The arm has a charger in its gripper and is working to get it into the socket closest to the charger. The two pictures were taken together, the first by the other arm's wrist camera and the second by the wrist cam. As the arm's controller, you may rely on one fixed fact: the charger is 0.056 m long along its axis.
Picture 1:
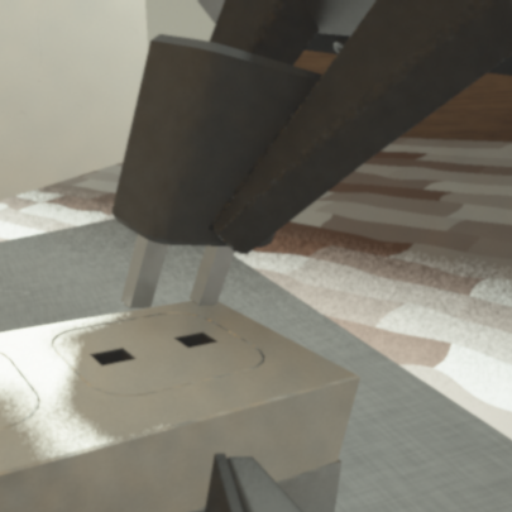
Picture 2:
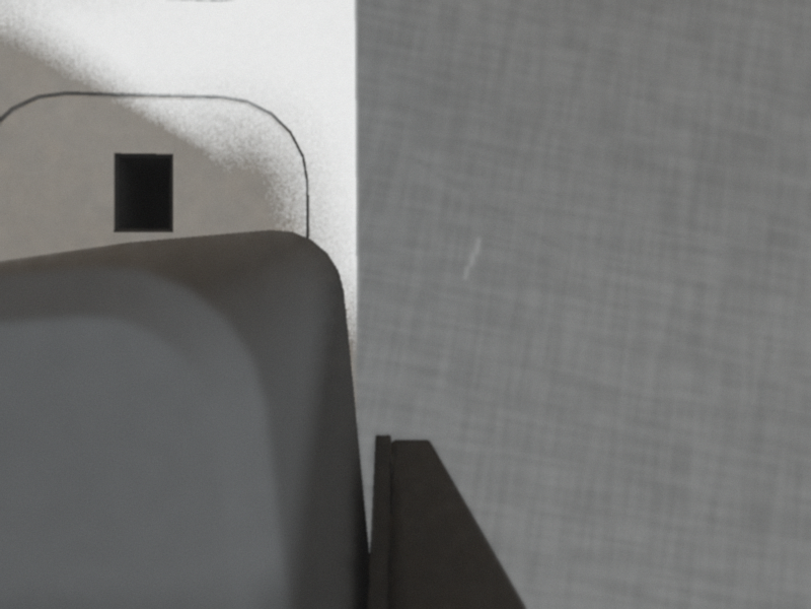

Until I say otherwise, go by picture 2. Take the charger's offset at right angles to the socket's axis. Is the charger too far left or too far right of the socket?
right

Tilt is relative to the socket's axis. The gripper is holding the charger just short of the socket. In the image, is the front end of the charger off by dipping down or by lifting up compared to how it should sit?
up

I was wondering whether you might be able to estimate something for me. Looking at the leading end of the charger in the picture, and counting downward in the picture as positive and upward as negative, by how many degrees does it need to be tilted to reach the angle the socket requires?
+9°

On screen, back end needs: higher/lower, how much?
Higher, 9°

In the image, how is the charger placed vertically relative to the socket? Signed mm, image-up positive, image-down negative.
-12.3 mm

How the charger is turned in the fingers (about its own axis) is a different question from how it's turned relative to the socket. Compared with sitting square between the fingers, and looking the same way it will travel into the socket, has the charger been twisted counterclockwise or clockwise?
counterclockwise

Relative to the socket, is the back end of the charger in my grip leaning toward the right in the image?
No

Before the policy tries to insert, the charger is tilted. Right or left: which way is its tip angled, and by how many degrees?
Right, 6 degrees

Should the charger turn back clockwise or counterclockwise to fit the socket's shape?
clockwise
